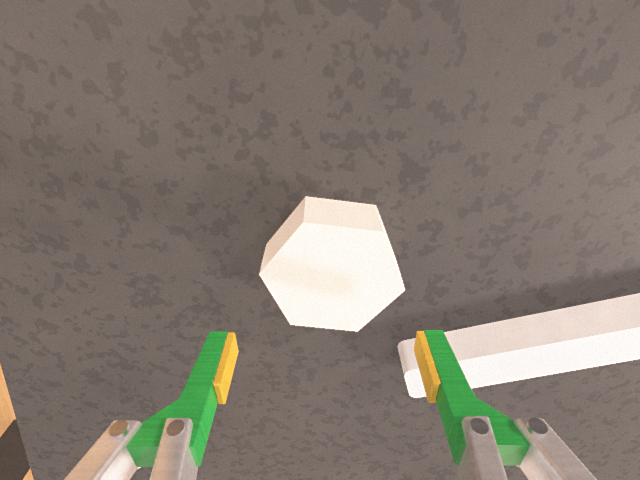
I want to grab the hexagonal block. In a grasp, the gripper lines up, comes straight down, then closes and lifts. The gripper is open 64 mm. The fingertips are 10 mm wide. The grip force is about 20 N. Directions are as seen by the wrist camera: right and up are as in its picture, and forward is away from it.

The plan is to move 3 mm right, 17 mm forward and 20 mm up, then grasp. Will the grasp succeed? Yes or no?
Yes

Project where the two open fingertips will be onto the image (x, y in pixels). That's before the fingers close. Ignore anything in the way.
(254, 279) and (411, 277)

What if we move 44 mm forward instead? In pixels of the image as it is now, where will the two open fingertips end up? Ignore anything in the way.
(258, 315) and (390, 314)

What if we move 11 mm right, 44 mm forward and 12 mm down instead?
(280, 339) and (412, 338)
